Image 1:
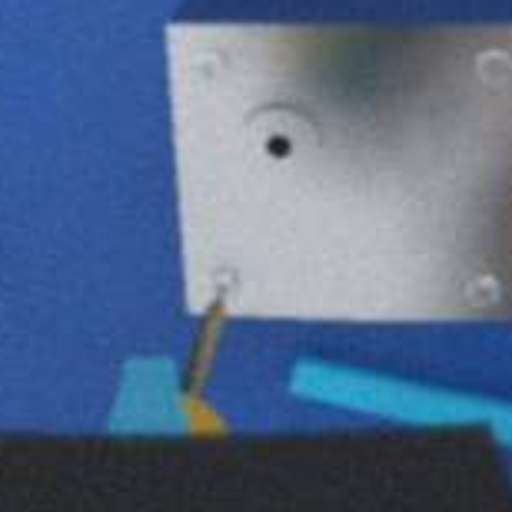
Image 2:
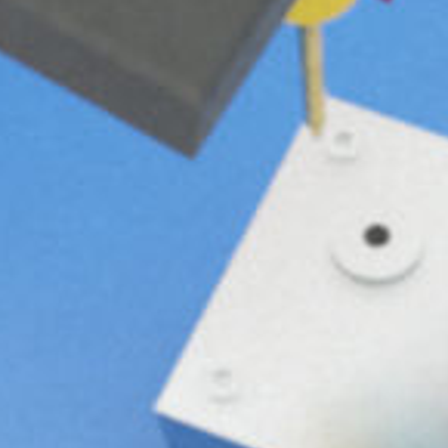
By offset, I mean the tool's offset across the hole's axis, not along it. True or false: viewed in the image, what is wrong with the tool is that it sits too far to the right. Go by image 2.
False
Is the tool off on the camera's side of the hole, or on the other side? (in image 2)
the camera's side
